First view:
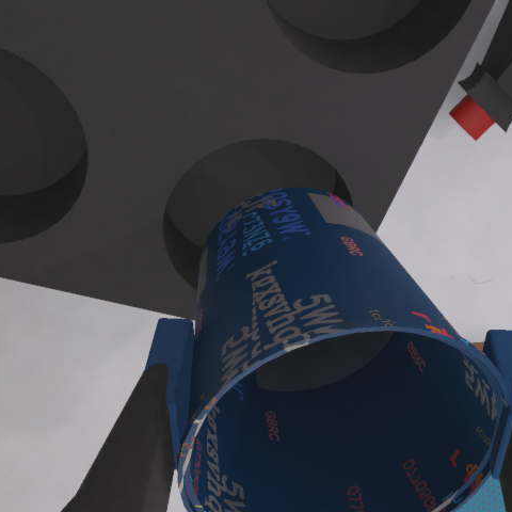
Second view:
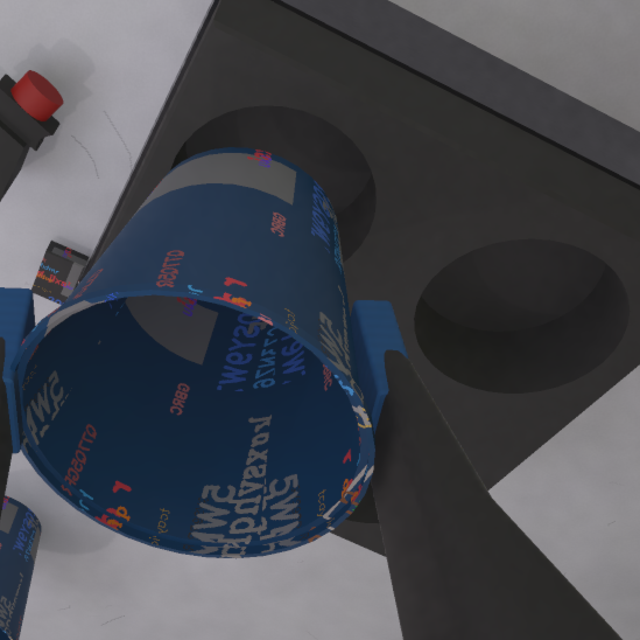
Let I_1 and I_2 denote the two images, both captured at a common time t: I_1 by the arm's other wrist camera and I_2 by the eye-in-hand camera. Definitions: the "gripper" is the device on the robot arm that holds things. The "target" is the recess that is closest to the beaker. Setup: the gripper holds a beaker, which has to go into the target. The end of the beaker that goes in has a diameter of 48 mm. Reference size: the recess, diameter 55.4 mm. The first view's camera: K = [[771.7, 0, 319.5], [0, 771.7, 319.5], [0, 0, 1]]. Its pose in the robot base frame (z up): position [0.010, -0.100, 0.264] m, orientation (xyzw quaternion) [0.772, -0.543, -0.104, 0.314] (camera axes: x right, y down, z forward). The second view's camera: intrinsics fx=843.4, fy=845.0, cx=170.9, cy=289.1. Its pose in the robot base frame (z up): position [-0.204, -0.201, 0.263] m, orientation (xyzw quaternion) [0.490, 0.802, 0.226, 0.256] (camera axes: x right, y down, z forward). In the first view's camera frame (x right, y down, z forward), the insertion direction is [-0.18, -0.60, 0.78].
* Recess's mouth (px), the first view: (260,229)
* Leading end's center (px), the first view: (288,265)
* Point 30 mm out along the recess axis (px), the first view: (274,287)
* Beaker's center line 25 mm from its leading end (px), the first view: (306,322)
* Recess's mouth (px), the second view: (269,201)
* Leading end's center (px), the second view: (241,234)
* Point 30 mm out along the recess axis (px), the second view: (257,268)
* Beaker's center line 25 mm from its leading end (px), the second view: (224,294)
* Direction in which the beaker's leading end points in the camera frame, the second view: [0.22, -0.59, 0.78]
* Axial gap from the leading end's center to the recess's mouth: 18.5 mm
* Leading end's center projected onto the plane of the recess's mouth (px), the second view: (249,195)
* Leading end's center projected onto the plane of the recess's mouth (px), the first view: (279,231)

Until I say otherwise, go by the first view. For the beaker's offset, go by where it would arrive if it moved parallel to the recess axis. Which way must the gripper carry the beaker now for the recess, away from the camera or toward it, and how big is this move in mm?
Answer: Toward the camera, 2.3 mm.

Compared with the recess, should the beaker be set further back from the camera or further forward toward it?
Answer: Further forward

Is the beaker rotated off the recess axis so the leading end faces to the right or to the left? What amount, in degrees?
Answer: 1.4° left

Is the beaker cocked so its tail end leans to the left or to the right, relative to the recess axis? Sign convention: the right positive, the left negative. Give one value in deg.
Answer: 1.4

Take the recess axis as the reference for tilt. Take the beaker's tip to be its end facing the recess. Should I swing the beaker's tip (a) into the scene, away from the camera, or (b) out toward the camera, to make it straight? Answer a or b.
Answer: a

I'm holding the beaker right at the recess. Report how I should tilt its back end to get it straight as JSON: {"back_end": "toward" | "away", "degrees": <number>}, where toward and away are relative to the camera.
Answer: {"back_end": "toward", "degrees": 1.6}

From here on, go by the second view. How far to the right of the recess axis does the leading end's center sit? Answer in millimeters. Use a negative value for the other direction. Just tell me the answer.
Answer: -5.5

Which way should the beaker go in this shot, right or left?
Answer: It should go right.

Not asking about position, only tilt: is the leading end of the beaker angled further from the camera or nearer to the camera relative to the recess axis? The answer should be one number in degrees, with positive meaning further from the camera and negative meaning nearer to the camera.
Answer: 1.1

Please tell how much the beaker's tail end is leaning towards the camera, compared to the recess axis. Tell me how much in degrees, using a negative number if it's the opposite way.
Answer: 1.1
